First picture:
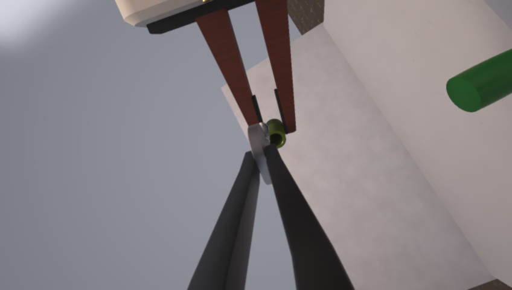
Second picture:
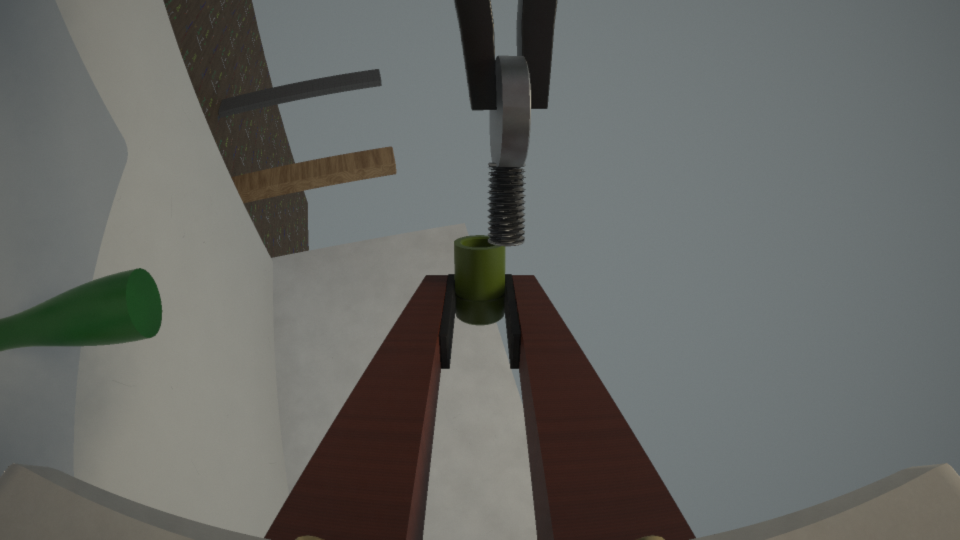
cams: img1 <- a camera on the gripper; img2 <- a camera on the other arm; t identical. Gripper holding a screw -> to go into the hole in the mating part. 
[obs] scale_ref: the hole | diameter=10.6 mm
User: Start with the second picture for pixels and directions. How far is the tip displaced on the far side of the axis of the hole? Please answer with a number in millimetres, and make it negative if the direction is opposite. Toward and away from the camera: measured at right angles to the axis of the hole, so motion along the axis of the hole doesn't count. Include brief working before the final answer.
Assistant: The second picture: tip at [506, 242], hole at [479, 241]
The first picture: tip at [262, 128], hole at [275, 139]
Let g be the gap along the axis, d the offset away from the second picture's camera, and s the offset to the right in the second picture
s ≈ 7.4 mm
In the second picture it looks -0.1 mm out along the axis: 0.96 g + 0.28 d - 0.01 s = -0.1
In the first picture it looks -9.6 mm out along the axis: 0.47 g + 0.88 d + 0.09 s = -9.6
Solving: g = 4.0 mm, d = -13.8 mm
Answer: -13.8
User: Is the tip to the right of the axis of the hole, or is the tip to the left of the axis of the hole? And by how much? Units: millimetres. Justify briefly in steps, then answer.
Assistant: Tip at [506, 242], hole at [479, 241]
Gap along the axis ≈ 4.0 mm
Pushed straight in, it lands at [506, 256]
Its miss has a component of 26.3 px right
Scale that way ≈ 3.57 px/mm
Offset = 26.3 / 3.57 = 7.4 mm
Answer: Right, 7.4 mm
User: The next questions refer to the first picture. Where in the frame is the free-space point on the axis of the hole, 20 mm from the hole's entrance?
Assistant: [277, 153]
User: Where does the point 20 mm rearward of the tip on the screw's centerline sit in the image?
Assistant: [262, 142]
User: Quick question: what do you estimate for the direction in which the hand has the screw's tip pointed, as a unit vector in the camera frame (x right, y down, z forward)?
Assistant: [0.01, -0.53, 0.85]
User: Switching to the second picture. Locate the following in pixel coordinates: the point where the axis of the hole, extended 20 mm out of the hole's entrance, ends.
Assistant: [479, 174]
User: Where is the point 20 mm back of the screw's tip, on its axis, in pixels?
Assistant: [506, 165]
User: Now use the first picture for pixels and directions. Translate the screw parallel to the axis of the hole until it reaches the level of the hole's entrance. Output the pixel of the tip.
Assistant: [261, 125]
